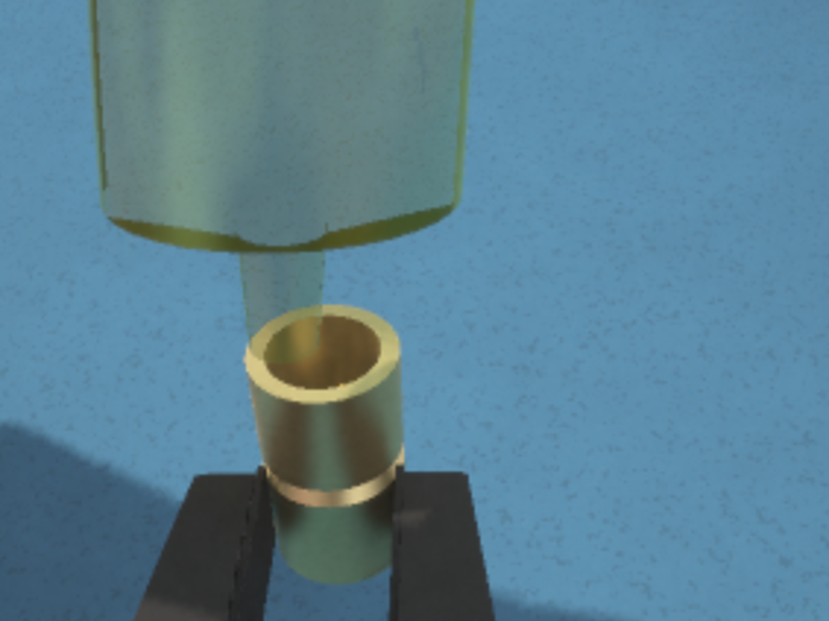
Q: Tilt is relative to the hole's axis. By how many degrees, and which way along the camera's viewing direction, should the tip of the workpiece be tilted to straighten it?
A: 11° away from the camera

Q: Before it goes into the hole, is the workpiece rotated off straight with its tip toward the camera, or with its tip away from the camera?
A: It's rotated with its tip toward the camera.

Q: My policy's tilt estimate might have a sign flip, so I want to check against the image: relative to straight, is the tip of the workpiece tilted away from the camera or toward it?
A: The tip is tilted toward the camera.

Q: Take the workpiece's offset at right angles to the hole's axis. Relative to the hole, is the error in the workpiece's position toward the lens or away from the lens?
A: Toward the lens

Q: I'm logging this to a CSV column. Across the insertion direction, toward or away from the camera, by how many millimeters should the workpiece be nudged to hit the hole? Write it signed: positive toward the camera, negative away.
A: -8.8

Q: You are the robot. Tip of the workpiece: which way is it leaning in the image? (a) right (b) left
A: b

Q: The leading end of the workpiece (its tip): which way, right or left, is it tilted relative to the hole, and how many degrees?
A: Left, 5°

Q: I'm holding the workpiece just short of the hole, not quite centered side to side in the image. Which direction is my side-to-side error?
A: Leftward.

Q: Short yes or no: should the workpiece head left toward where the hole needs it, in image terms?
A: No

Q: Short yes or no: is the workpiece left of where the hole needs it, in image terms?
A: Yes
